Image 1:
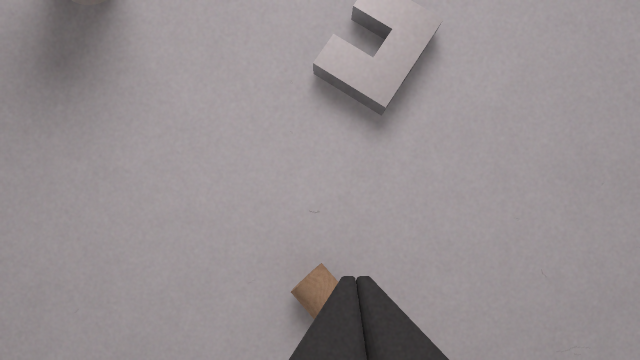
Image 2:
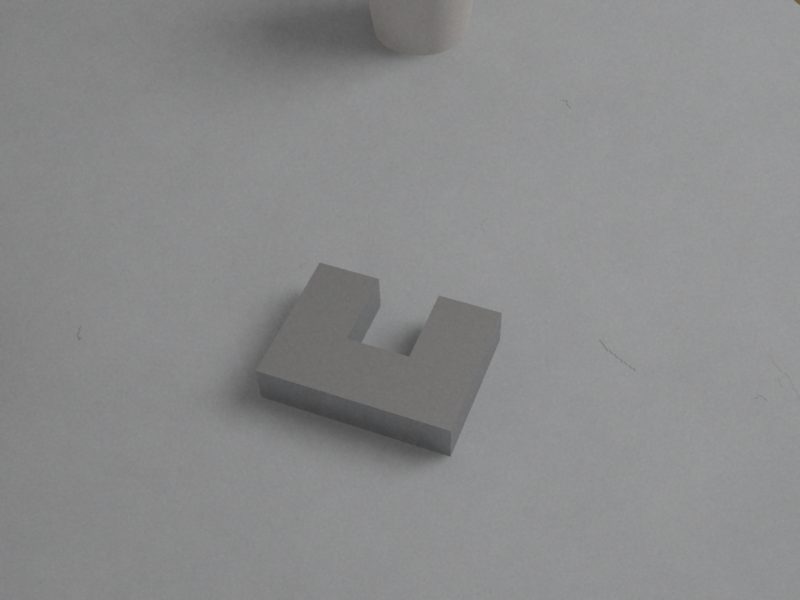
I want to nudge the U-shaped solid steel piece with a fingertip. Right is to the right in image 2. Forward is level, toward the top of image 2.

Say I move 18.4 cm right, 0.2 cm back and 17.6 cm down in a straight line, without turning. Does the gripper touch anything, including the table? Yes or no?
Yes
